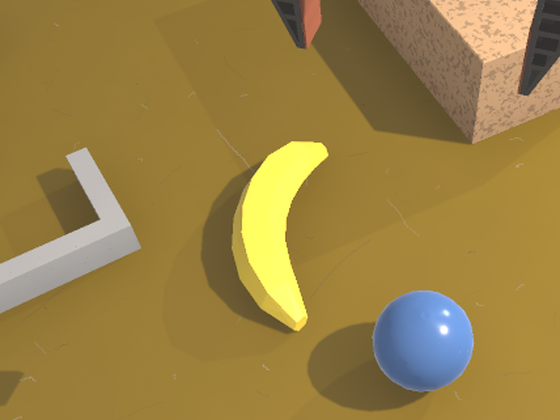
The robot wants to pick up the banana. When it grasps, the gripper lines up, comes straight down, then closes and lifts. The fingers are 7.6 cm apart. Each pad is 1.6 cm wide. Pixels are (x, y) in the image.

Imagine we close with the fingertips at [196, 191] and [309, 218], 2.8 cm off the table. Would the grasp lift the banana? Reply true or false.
false
